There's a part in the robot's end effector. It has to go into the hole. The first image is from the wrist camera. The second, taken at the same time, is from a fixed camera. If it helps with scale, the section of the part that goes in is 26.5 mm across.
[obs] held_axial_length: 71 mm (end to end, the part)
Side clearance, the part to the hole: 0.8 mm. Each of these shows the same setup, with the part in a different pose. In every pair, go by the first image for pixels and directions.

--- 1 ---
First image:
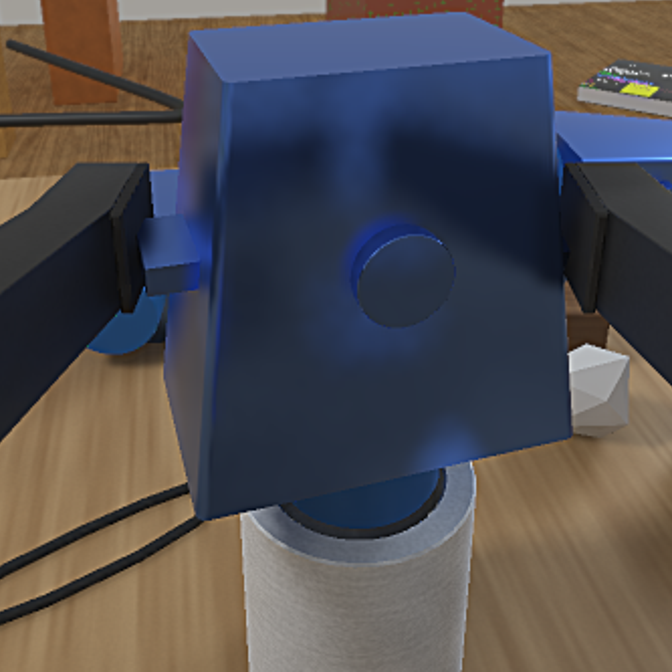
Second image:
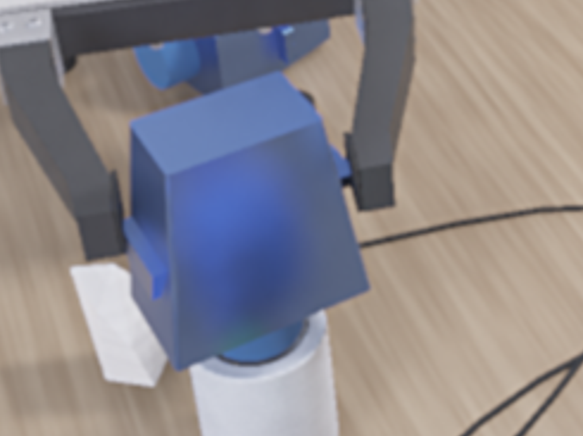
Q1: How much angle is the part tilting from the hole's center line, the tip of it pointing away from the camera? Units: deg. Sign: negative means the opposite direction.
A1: 0
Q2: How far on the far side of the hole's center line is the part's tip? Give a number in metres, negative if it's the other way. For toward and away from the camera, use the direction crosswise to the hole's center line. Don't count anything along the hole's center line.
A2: 0.000
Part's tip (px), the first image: [357, 470]
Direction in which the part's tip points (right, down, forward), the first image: [0.00, 0.92, 0.40]

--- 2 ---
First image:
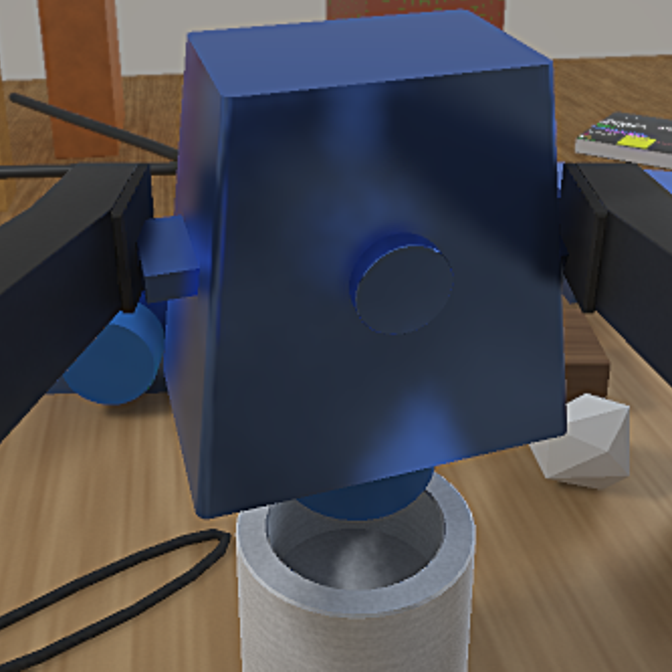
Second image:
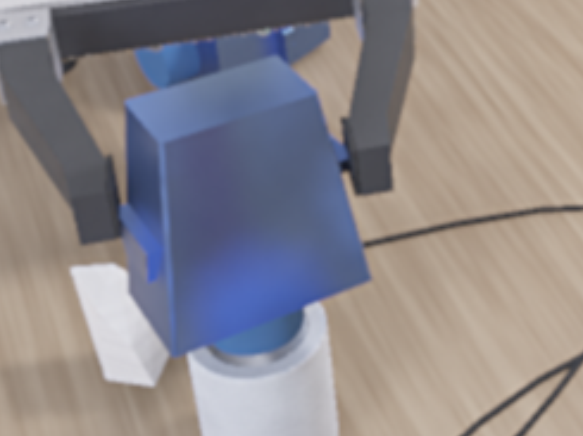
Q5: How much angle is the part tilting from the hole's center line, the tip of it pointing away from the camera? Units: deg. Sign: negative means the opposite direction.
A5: 7
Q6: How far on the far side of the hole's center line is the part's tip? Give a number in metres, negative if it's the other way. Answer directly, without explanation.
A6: 0.006
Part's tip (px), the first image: [354, 461]
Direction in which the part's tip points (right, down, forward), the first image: [0.00, 0.89, 0.45]

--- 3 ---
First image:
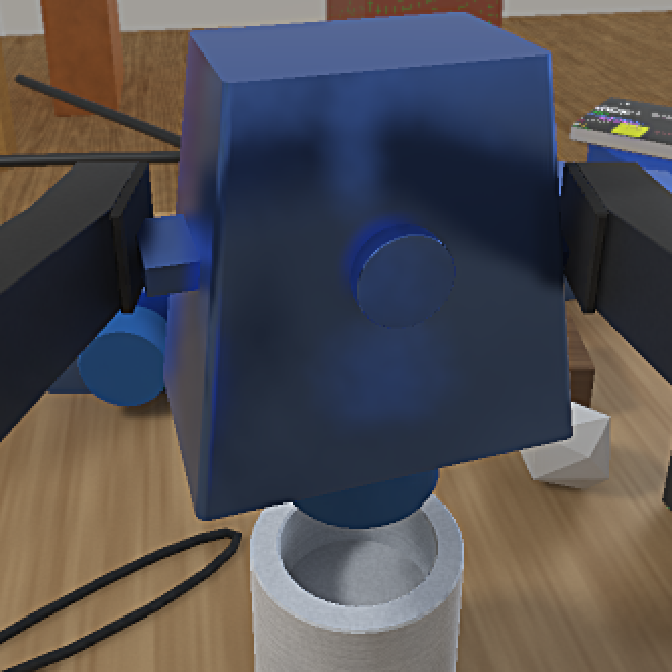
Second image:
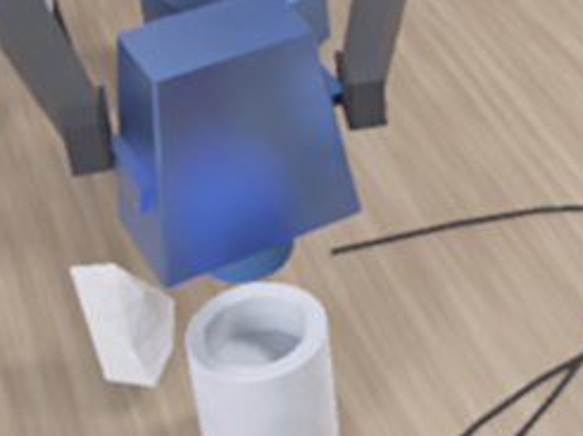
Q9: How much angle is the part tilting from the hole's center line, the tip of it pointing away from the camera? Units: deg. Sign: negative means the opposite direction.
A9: 0
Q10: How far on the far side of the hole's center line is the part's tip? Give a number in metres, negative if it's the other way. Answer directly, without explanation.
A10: -0.007
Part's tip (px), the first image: [357, 470]
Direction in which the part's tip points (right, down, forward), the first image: [0.00, 0.92, 0.40]

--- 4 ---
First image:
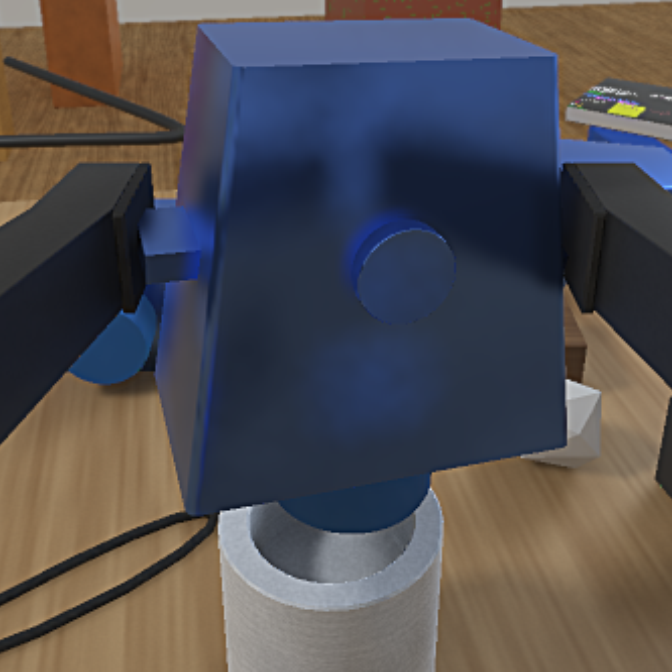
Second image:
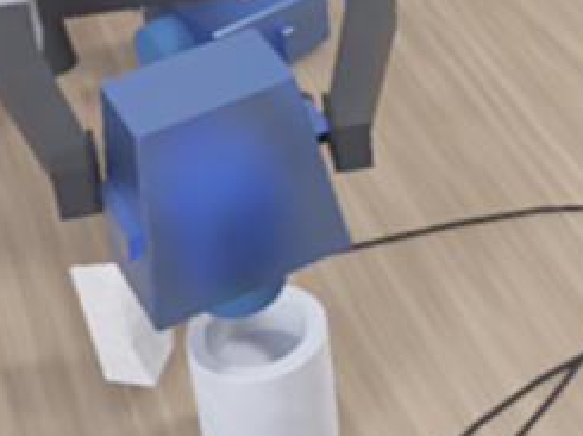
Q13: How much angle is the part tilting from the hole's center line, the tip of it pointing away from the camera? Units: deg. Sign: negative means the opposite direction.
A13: -2
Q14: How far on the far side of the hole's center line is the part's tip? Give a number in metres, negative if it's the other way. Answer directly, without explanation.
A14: -0.005
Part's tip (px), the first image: [347, 477]
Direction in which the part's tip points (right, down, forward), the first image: [-0.04, 0.93, 0.36]

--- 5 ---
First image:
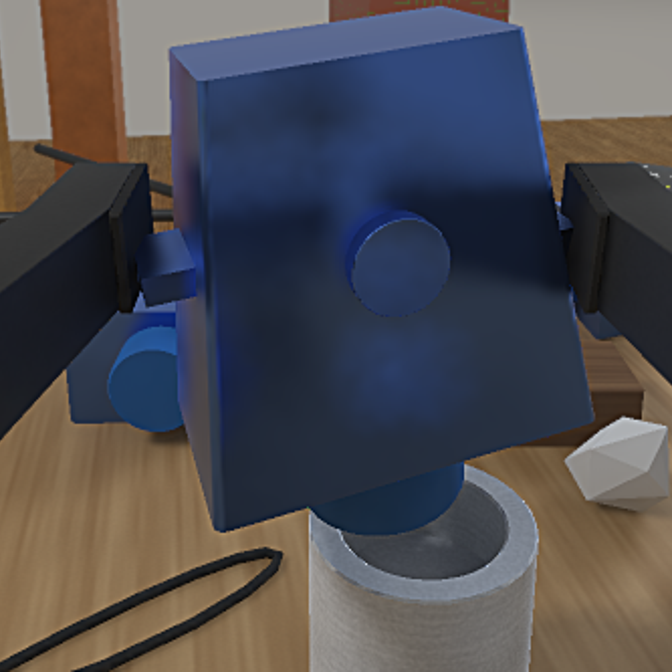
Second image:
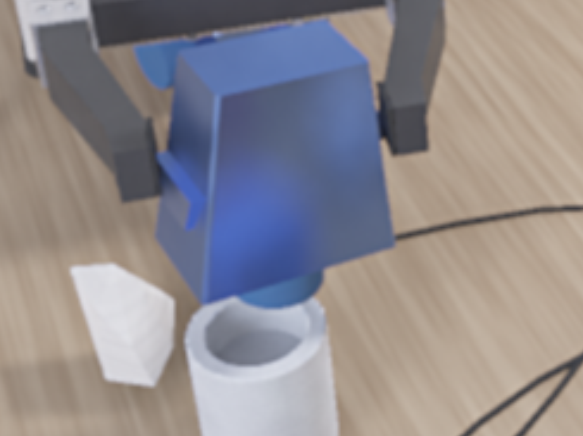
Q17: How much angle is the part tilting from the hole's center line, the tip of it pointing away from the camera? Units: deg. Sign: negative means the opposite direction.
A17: 4
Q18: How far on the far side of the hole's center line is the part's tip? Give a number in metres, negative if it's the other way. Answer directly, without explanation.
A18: -0.006
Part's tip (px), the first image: [381, 479]
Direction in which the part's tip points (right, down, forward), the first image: [0.10, 0.94, 0.34]
